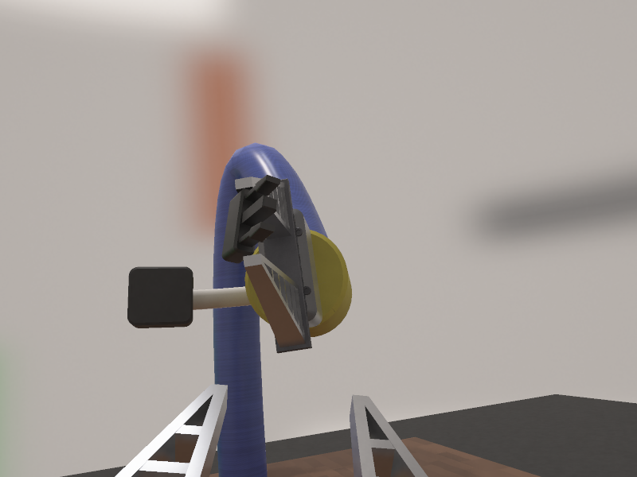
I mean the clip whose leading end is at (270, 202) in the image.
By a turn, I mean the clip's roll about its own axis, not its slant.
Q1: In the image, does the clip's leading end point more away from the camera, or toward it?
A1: toward
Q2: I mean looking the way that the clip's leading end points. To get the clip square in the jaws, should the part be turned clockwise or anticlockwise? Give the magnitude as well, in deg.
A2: clockwise, 14°
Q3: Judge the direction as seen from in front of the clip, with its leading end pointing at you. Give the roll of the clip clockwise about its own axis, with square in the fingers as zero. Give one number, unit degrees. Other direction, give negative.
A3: 14
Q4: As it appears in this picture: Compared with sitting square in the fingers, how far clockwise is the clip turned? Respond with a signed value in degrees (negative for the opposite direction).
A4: 14
